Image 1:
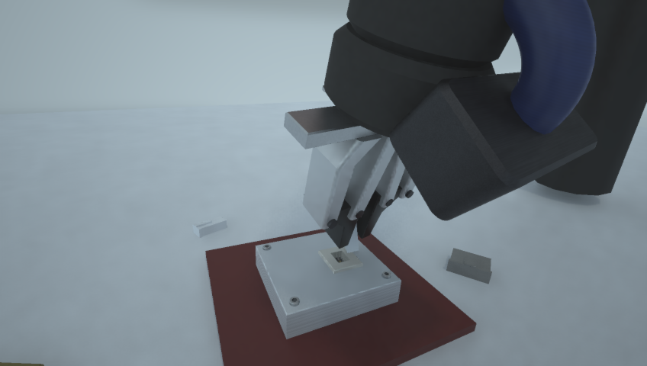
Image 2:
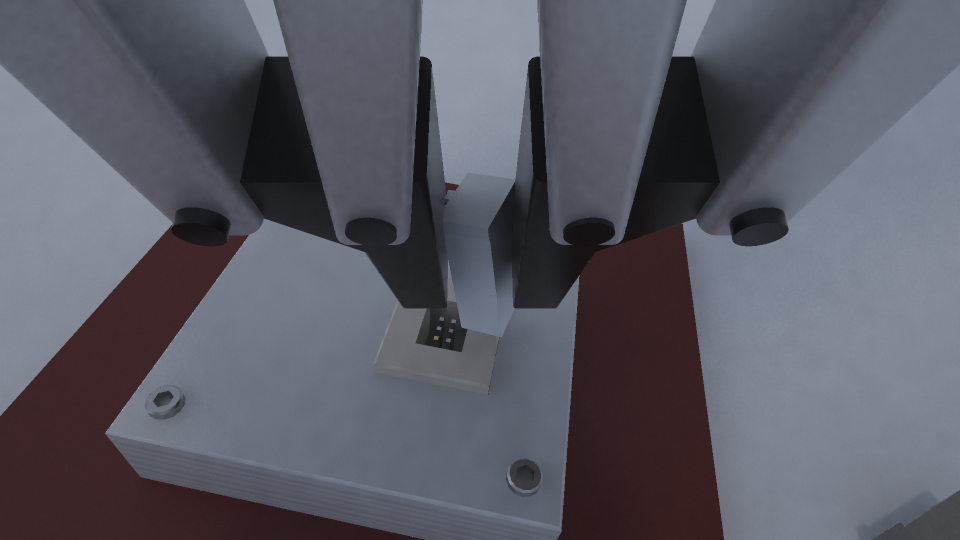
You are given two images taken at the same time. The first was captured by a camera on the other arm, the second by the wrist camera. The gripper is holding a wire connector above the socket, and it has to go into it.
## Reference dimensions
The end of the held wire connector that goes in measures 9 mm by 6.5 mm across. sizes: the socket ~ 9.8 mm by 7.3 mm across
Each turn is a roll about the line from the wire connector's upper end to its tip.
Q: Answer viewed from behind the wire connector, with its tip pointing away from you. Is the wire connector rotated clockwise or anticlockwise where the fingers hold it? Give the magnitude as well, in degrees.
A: 22° clockwise
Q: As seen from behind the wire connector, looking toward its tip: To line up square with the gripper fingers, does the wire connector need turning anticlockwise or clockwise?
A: anticlockwise
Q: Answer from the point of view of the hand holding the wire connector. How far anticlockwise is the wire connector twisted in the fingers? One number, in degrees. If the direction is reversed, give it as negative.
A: -22
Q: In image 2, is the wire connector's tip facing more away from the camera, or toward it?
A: away
